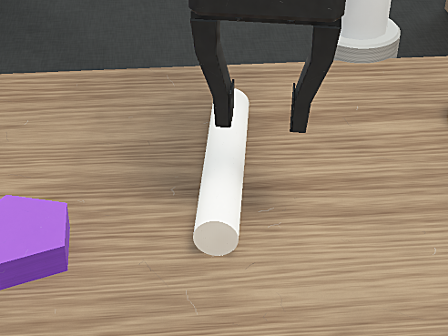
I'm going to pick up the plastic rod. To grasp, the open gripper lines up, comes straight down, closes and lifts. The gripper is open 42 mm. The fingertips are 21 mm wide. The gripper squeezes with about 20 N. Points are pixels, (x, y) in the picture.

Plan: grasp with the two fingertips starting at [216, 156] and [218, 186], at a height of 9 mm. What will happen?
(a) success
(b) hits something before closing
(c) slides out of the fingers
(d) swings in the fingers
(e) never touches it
b
